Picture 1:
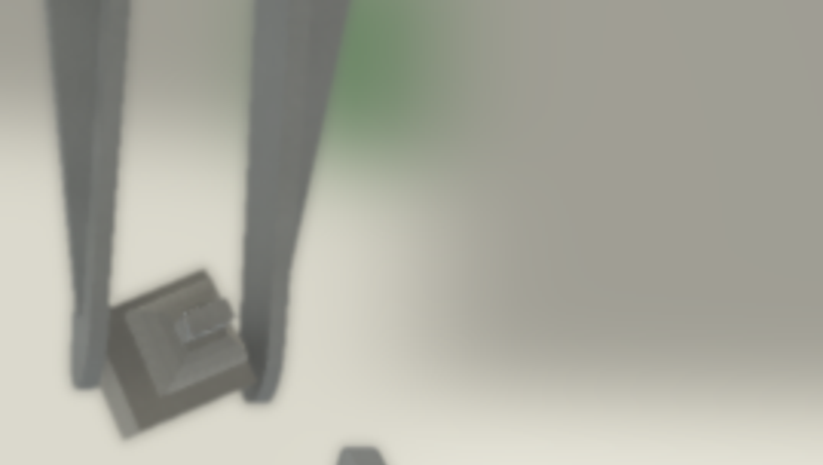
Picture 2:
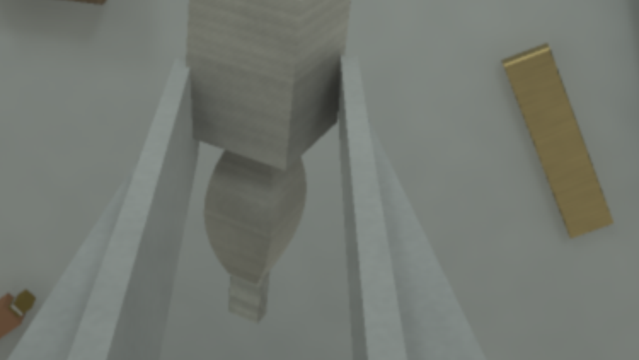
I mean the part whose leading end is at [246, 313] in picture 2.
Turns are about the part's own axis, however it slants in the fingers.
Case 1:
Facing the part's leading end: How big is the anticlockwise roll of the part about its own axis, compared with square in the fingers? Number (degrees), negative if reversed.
27
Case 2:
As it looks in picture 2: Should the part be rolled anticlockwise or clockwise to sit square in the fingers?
Anticlockwise
